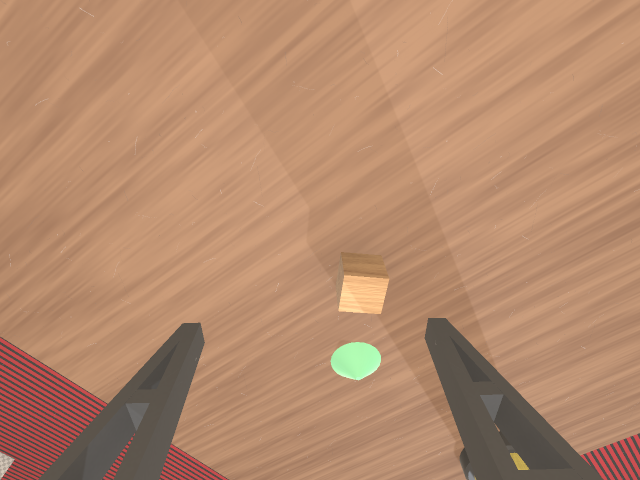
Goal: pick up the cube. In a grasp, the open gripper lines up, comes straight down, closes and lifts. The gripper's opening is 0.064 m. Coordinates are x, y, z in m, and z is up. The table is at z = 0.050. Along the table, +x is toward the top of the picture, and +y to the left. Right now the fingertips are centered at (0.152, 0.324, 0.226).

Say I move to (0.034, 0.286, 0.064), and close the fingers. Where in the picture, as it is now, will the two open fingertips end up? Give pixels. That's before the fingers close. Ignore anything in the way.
(320, 302) and (396, 301)

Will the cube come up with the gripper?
No
